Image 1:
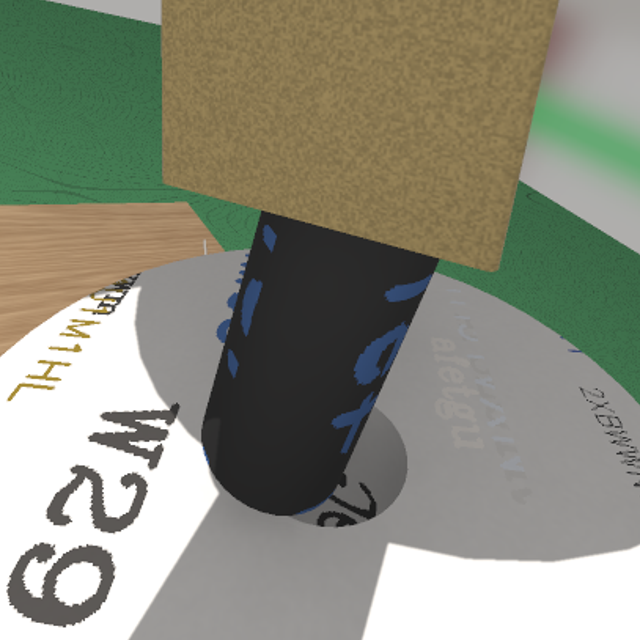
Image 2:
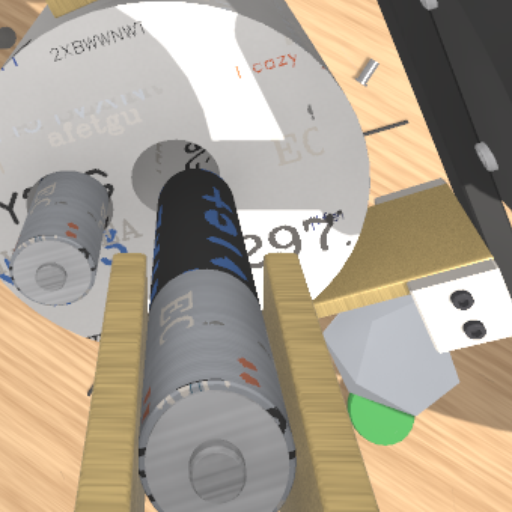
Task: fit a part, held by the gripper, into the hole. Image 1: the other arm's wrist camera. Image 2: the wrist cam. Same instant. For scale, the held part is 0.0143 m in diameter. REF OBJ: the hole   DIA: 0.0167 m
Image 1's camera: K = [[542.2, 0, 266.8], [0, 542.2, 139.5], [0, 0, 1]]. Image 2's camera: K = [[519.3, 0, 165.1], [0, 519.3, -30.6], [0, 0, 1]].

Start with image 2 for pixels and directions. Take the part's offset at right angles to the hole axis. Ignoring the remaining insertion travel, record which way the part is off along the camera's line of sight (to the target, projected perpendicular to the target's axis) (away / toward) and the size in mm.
Away, 4.2 mm

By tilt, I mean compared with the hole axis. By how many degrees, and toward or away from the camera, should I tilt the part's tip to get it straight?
15 degrees, toward the camera.
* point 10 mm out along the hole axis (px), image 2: [175, 217]
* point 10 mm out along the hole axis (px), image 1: [327, 366]
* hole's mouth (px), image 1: [324, 447]
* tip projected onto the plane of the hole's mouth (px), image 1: [272, 460]
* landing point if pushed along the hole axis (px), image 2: [195, 197]
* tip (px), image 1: [272, 442]
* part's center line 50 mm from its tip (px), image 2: [216, 463]
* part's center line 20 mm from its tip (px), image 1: [329, 283]

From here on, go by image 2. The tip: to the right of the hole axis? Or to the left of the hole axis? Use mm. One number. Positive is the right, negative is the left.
3.6

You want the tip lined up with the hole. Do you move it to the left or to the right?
left
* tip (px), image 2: [196, 205]
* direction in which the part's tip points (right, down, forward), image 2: [0.02, 0.00, 1.00]
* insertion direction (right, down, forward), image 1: [0.00, 0.95, 0.30]
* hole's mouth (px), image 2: [175, 178]
